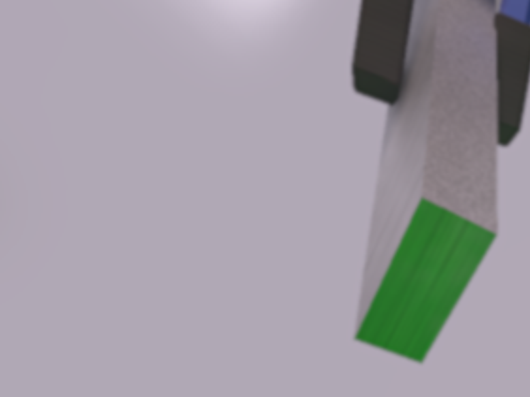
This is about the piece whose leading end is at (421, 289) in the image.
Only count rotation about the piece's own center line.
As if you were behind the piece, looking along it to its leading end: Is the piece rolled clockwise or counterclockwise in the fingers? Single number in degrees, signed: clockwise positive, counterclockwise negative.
-11

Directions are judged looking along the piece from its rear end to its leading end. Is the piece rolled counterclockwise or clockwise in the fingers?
counterclockwise

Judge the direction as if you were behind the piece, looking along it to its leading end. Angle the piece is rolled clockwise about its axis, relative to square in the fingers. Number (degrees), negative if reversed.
-11
